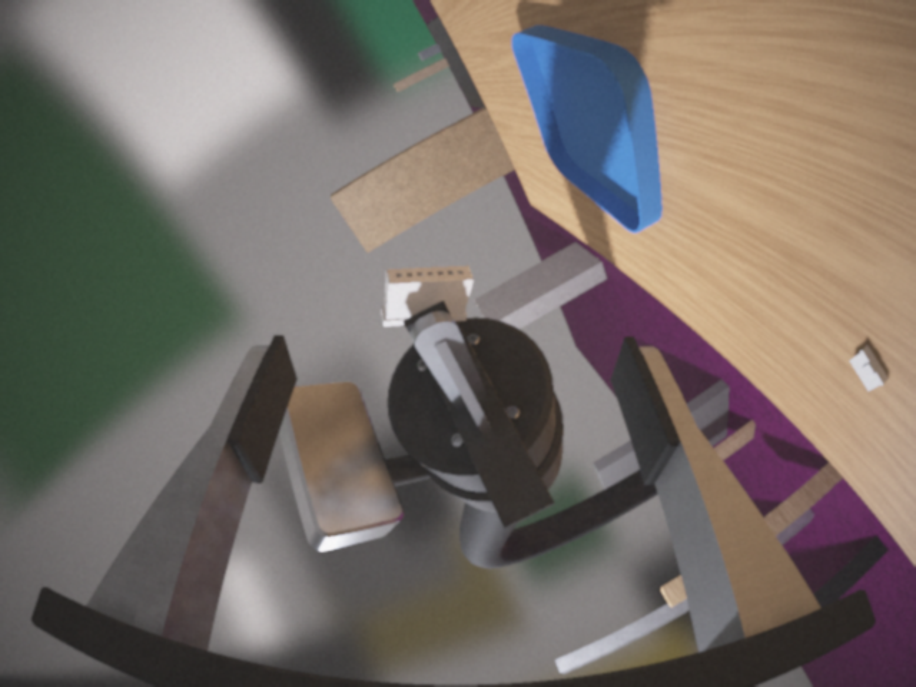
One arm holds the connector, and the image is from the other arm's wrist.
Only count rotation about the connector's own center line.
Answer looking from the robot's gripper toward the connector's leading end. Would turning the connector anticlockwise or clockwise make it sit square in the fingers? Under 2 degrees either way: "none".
clockwise
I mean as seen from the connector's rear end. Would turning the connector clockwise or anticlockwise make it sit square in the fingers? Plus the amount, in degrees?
10 degrees clockwise
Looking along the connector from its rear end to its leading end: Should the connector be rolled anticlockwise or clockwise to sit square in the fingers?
clockwise
